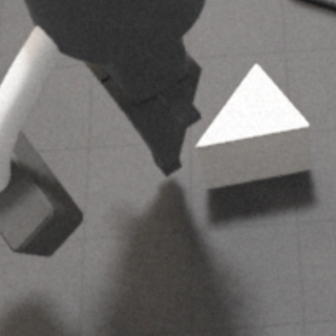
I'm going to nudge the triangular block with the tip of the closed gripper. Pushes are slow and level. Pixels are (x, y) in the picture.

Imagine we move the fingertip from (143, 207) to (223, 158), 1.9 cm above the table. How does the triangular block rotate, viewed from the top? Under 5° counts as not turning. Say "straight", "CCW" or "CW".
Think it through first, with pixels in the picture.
In the picture, it goes mostly right.
The center of mass is at (257, 134).
The push's line passes through the center of mass.
Pushing right, through the center of mass, slides it with almost no turn.
Answer: straight
